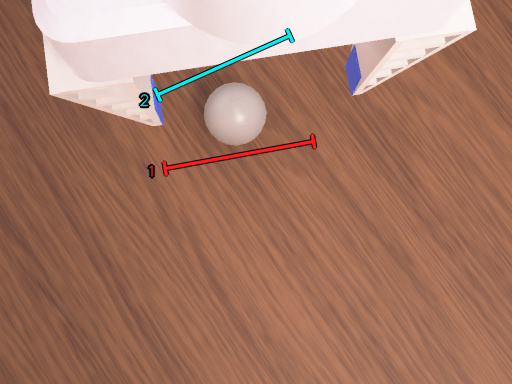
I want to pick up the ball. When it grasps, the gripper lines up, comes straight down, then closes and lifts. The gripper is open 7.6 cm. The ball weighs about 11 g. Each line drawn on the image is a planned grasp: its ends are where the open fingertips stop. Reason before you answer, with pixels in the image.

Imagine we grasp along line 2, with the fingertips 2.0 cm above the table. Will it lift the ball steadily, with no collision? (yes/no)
Open fingertips: (157, 94) and (289, 35)
Way in: clear.
Between the pads: nothing. They close 0.3 cm to the side of it.
Answer: no
